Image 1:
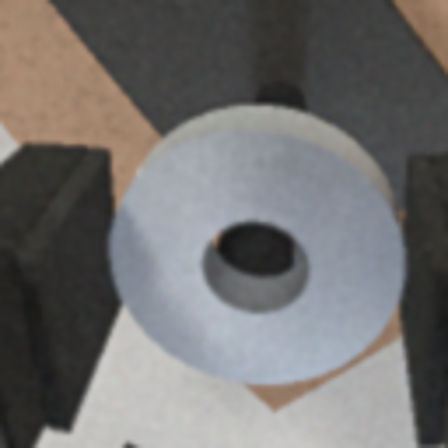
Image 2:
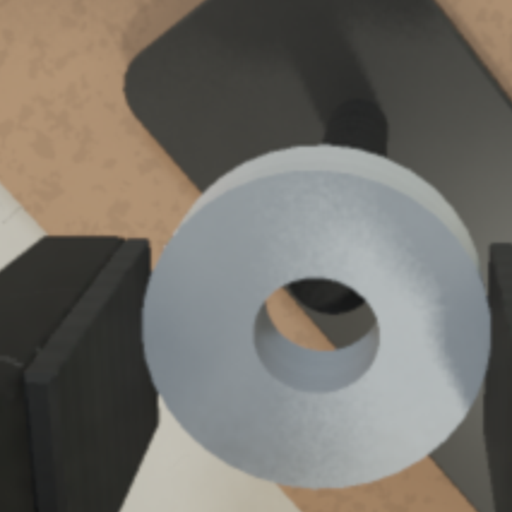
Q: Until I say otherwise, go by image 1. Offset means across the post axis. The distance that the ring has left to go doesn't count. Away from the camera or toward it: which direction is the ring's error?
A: Toward the camera.
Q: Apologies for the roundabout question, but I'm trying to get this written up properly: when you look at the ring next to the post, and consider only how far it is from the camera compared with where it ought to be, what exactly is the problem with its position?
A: It's too close to the camera
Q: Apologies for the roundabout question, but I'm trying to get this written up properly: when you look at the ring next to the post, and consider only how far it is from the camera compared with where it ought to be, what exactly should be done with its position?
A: Move it farther from the camera
